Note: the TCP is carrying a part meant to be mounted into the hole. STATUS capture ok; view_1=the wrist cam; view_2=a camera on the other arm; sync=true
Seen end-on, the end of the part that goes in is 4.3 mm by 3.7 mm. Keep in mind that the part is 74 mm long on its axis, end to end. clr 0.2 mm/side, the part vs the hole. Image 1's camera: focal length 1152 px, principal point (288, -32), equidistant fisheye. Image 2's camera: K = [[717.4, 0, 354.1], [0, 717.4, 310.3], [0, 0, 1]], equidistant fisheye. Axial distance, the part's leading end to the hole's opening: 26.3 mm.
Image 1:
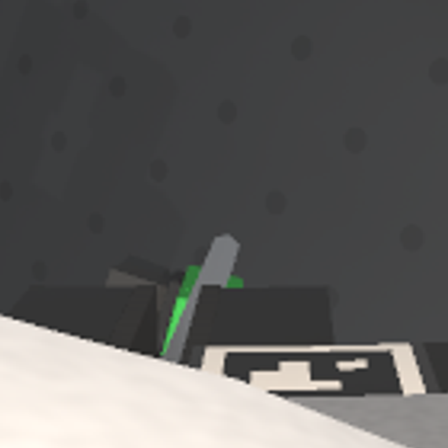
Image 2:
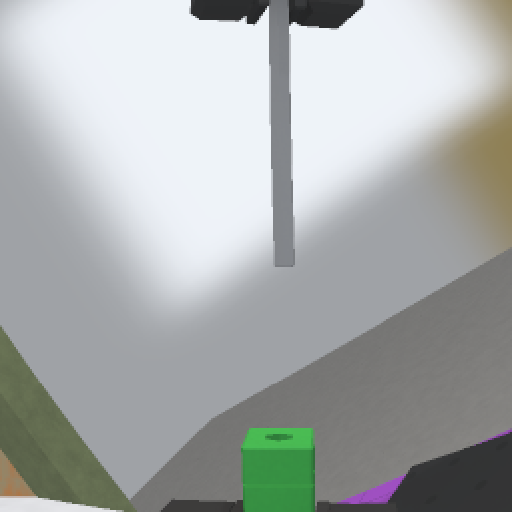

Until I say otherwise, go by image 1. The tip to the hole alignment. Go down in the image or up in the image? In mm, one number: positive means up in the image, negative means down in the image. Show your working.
Tip at (225, 247), hole at (199, 335)
Gap along the axis ≈ 26.3 mm
Pushed straight in, it lands at (233, 213)
Its miss has a component of 123.2 px up in the image
Scale that way ≈ 5.58 px/mm
Offset = 123.2 / 5.58 = 22.1 mm
Answer: -22.1

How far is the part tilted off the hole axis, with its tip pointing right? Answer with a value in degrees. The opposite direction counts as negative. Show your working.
Tip at (225, 247)
10 mm back along its center line: (219, 263)
If it were straight, that would be at (221, 263)
The difference has a component of 2.4 px left
At about 7.18 px/mm, that's 2.4 / 7.18 = 0.3 mm
Its back end leans asin(0.3 / 10) = 2° that way, so its tip points right
Answer: 2

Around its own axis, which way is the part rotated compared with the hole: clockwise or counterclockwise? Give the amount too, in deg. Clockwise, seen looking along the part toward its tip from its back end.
Unclear from this view: probably between 14° clockwise and 19° counterclockwise. I'd look again from closer, or from another side.

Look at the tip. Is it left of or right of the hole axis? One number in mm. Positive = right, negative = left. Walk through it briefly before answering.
Tip at (225, 247), hole at (199, 335)
Gap along the axis ≈ 26.3 mm
Pushed straight in, it lands at (233, 213)
Its miss has a component of 35.0 px right
Scale that way ≈ 5.82 px/mm
Offset = 35.0 / 5.82 = 6.0 mm
Answer: 6.0
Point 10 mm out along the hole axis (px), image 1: (195, 353)
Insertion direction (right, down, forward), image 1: [0.00, 0.02, 1.00]
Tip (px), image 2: (284, 266)
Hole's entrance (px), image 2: (279, 436)
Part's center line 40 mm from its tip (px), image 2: (279, 56)
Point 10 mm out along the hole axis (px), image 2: (278, 375)
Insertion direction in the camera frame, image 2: [0.00, 1.00, 0.09]
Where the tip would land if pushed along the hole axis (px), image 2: (285, 405)

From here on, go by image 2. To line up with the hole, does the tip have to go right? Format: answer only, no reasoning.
No
